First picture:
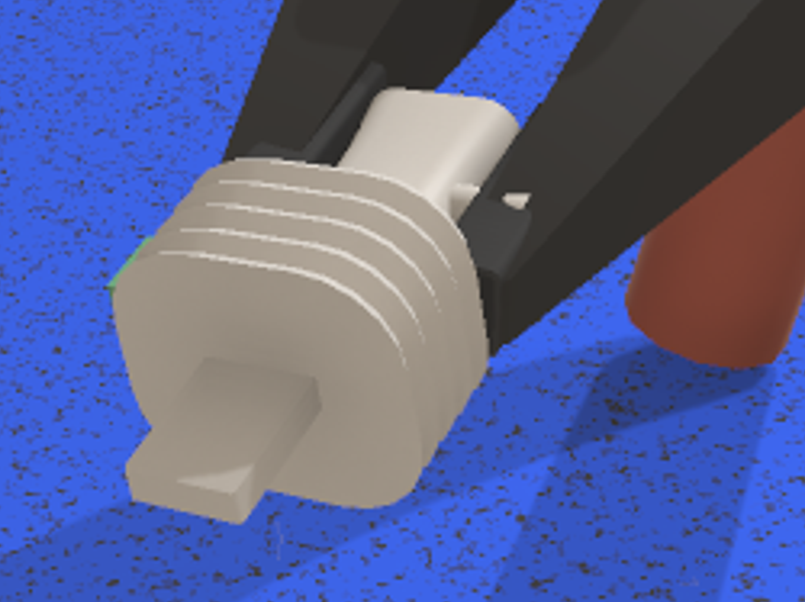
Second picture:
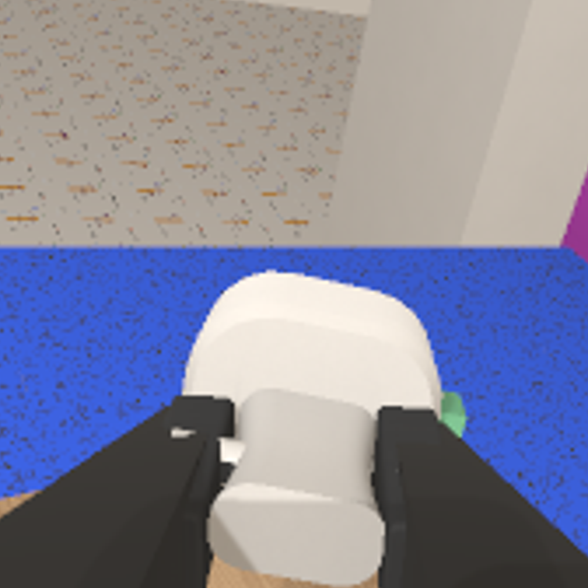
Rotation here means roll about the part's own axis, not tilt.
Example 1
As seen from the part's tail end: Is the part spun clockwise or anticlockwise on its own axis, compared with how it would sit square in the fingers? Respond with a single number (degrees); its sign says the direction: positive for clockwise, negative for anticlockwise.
8
